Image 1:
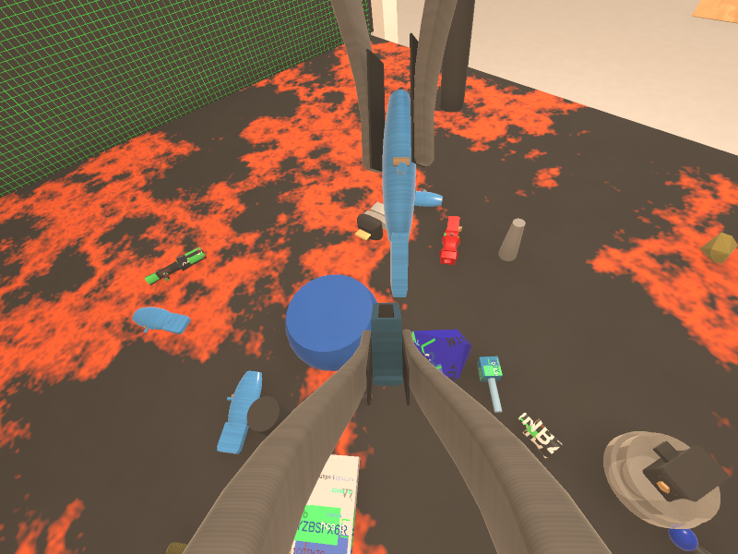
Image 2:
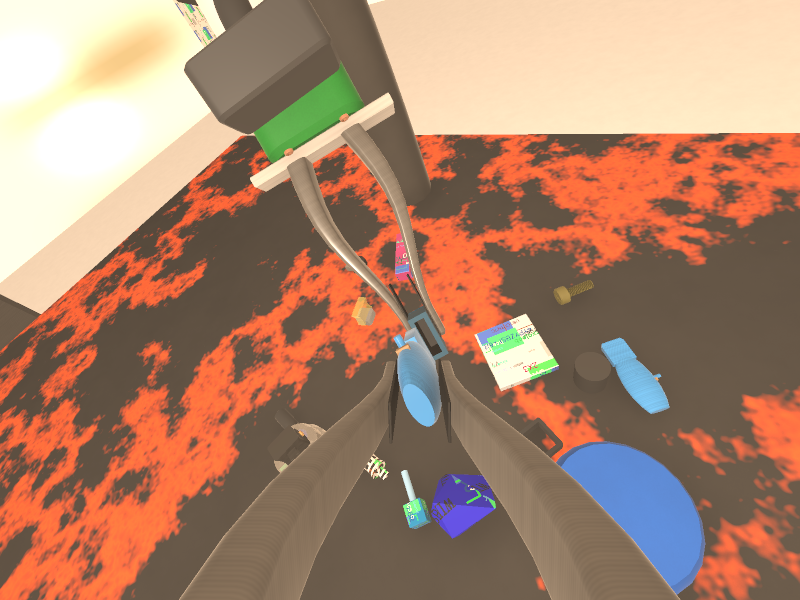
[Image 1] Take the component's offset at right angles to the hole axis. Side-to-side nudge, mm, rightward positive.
-4.9 mm
